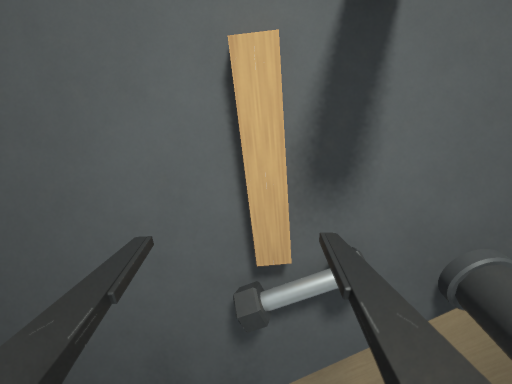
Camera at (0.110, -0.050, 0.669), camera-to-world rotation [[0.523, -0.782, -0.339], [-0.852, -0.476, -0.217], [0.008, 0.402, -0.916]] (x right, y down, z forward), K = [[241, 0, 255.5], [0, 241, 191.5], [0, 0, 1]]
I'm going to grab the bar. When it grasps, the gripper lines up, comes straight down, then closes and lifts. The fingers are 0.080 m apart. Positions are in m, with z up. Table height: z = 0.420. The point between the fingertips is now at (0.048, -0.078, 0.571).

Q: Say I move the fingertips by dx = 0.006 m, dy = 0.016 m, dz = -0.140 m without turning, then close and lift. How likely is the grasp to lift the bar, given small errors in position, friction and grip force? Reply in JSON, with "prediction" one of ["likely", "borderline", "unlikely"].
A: {"prediction": "unlikely"}

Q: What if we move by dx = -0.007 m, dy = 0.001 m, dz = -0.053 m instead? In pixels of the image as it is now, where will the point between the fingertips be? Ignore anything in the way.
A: (235, 200)

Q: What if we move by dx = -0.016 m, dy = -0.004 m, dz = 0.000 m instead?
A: (227, 265)
